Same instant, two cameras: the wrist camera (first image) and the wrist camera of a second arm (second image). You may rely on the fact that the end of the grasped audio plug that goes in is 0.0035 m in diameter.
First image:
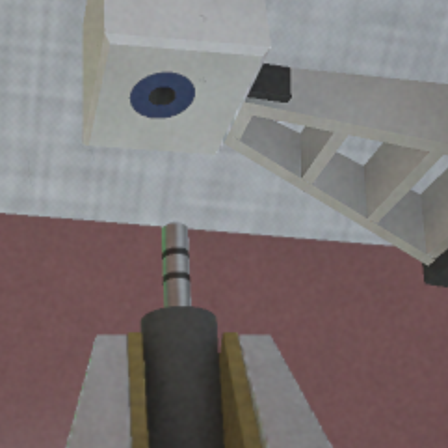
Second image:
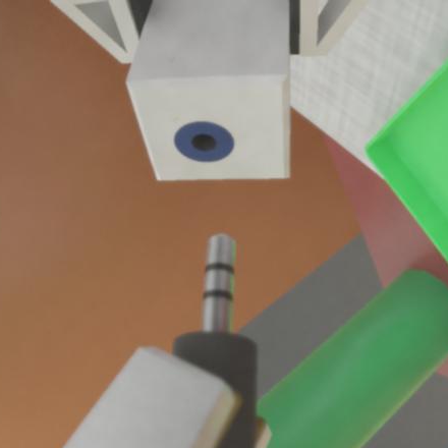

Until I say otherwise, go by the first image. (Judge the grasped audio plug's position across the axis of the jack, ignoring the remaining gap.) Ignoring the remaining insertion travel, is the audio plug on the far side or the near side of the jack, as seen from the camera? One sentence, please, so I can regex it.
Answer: It is on the far side.

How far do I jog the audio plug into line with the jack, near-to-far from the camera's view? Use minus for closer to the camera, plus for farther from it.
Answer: -5 mm

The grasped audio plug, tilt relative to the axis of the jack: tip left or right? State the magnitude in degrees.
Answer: Right, 1 degree

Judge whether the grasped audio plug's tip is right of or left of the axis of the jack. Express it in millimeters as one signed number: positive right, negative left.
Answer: 1

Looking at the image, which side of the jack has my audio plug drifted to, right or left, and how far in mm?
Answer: Right, 1 mm

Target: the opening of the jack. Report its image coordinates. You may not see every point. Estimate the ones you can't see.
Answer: [162, 96]

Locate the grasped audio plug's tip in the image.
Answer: [174, 226]

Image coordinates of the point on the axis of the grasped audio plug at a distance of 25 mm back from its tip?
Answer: [181, 405]

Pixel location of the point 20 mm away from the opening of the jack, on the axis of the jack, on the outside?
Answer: [168, 220]

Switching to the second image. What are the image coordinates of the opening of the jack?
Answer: [204, 142]

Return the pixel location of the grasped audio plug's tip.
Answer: [221, 239]

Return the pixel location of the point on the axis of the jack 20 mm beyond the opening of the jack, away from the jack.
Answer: [189, 260]

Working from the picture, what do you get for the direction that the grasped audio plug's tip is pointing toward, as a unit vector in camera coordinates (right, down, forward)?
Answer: [-0.01, -0.89, 0.46]

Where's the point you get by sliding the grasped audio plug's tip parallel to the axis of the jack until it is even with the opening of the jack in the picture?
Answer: [231, 132]

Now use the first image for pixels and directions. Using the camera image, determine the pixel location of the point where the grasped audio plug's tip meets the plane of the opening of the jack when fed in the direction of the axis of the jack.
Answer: [168, 118]

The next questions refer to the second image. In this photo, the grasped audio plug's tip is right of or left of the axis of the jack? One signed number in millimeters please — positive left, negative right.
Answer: -4

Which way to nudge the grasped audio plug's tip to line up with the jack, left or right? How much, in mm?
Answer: Left, 4 mm
